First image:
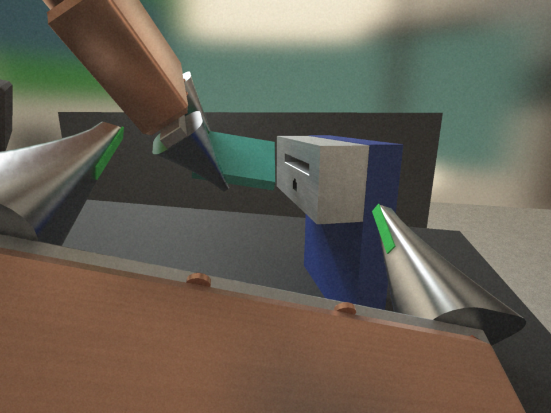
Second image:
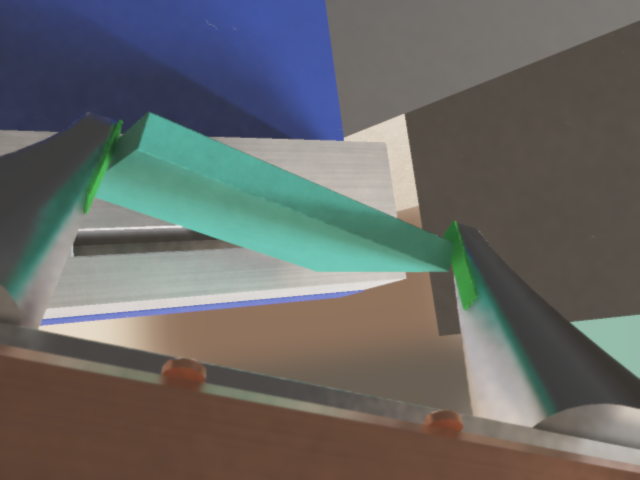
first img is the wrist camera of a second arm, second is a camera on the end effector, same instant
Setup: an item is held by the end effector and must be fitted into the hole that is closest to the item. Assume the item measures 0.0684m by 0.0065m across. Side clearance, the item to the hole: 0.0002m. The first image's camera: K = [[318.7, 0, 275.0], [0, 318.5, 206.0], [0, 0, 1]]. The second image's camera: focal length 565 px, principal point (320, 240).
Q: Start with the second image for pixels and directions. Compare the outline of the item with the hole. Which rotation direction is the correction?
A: Counterclockwise
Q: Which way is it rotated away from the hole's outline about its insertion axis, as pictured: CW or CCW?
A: CW
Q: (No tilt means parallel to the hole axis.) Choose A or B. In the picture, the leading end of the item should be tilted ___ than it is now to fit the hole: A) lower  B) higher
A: A
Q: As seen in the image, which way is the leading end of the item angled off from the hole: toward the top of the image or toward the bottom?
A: top
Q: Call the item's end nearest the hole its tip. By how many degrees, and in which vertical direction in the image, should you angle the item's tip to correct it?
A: 8° down
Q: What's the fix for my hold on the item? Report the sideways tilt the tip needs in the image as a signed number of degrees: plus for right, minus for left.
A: 9°
